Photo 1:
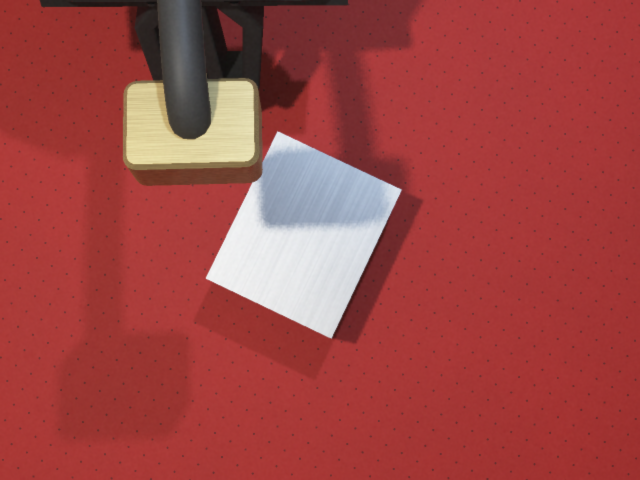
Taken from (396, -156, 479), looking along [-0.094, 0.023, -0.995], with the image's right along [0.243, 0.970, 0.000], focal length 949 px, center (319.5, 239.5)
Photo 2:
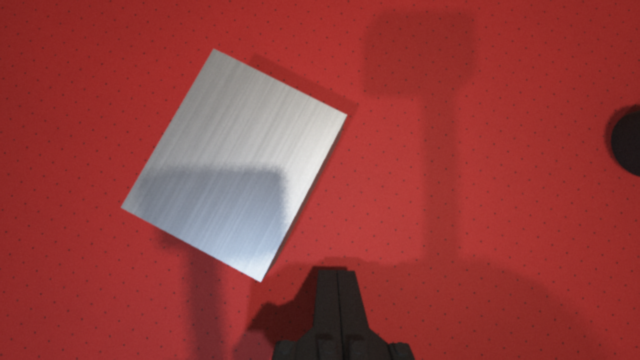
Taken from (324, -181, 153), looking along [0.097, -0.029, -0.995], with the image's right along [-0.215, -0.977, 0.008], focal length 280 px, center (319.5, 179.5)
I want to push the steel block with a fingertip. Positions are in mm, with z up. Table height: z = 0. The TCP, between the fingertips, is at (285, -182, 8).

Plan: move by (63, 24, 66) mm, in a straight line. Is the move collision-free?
No
